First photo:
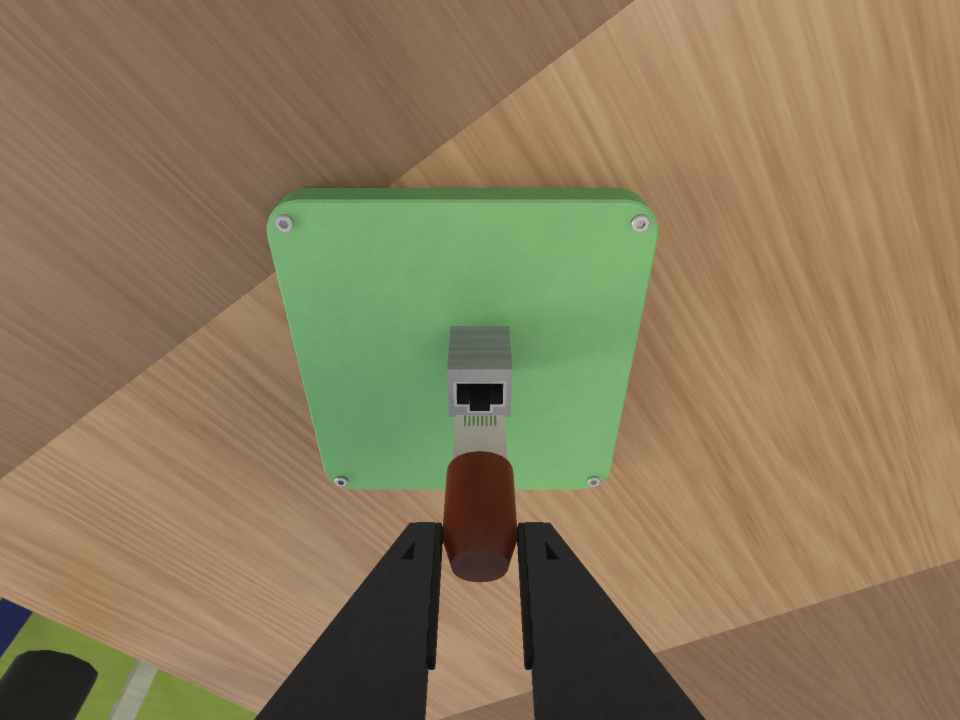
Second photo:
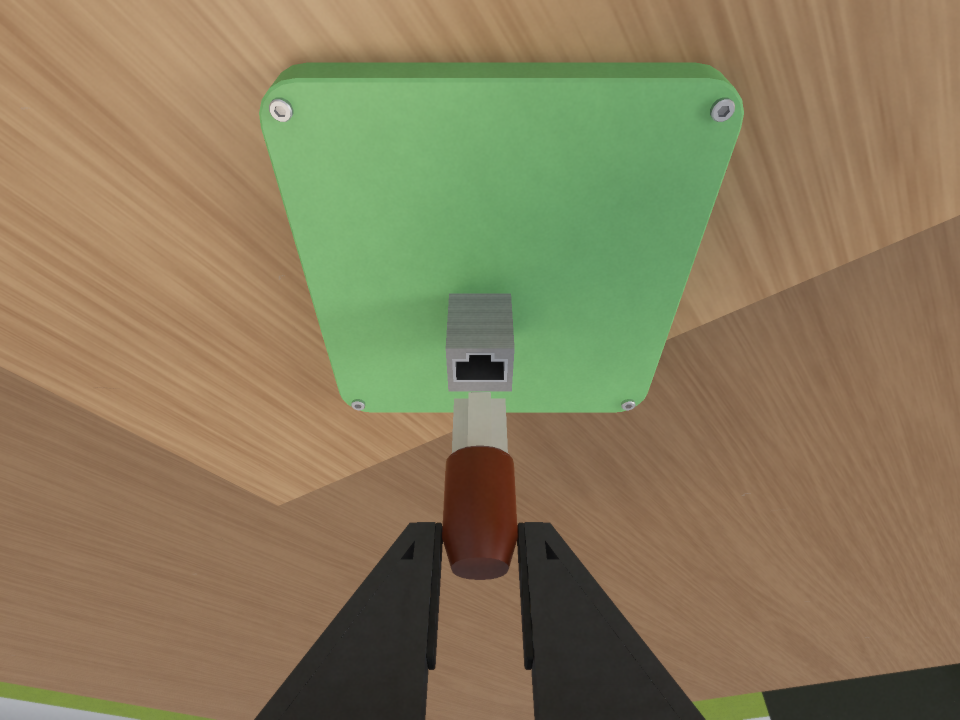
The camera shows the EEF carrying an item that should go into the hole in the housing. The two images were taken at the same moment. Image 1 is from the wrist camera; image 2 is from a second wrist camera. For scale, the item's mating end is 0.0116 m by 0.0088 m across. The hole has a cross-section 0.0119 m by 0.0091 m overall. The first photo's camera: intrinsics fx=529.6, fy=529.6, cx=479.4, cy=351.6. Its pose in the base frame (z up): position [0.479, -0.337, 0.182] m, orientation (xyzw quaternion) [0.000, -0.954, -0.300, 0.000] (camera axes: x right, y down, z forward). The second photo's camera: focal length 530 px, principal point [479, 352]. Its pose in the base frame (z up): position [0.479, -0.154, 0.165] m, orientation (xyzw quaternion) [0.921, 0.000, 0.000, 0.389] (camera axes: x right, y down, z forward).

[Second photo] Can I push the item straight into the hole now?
Yes. It's lined up and straight, so guide it straight in.

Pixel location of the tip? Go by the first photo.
[480, 424]

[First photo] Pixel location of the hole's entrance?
[479, 394]

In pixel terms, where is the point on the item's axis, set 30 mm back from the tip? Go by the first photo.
[479, 531]

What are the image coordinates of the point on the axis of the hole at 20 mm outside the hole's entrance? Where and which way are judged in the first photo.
[479, 451]

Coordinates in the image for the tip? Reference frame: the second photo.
[479, 406]

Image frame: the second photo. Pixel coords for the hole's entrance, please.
[480, 370]

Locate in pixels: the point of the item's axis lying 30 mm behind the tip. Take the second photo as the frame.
[479, 530]

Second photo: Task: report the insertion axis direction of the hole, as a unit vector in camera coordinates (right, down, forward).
[0.00, -0.72, 0.70]

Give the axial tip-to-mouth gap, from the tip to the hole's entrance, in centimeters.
1.1 cm

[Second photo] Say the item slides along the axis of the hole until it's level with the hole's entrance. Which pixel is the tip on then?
[479, 370]

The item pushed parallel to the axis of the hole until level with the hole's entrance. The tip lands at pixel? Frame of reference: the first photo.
[480, 394]
